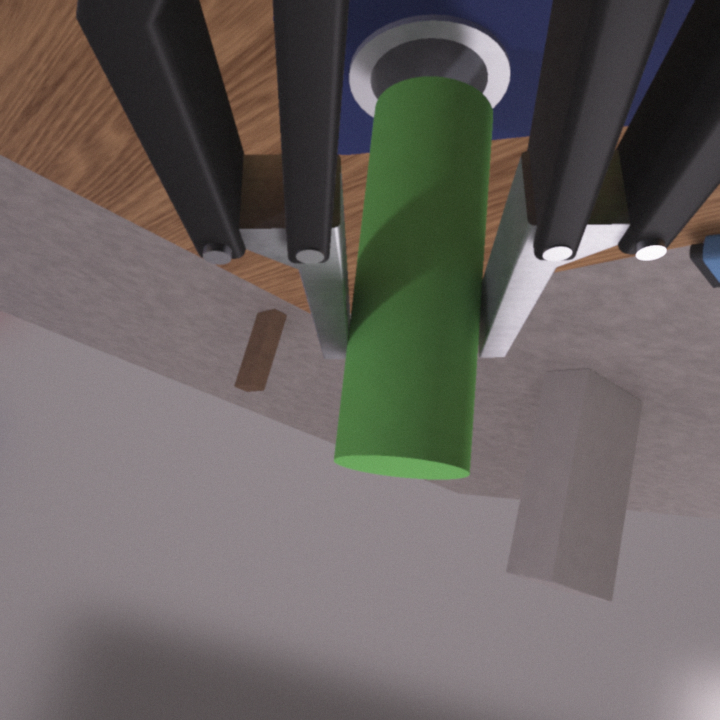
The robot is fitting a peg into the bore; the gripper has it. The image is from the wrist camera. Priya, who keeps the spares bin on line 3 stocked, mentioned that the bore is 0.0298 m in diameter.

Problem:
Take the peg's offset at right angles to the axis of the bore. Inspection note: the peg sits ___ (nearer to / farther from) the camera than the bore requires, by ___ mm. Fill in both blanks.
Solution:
Nearer to, 2.2 mm

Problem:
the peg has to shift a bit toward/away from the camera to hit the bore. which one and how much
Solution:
away, 2.2 mm

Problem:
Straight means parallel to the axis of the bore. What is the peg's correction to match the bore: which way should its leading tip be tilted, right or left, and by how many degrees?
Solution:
Left, 5 degrees

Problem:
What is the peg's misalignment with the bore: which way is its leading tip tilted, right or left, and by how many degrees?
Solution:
Right, 5 degrees

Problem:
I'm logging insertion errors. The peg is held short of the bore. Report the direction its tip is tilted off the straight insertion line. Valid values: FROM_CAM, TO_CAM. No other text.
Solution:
TO_CAM

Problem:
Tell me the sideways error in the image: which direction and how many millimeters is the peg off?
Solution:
Right, 1.2 mm

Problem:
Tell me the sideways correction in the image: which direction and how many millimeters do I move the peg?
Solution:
Left, 1.2 mm
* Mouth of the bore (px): (428, 81)
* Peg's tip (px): (433, 114)
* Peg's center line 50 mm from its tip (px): (416, 304)
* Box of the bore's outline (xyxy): [370, 38, 488, 119]
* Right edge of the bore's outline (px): (488, 79)
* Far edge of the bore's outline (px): (429, 119)
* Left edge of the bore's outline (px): (370, 83)
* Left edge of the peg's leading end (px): (375, 112)
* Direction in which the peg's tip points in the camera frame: [0.11, -0.95, 0.28]
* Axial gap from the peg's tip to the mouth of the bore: 11.9 mm
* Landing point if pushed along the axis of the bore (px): (433, 75)
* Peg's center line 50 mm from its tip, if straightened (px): (433, 300)
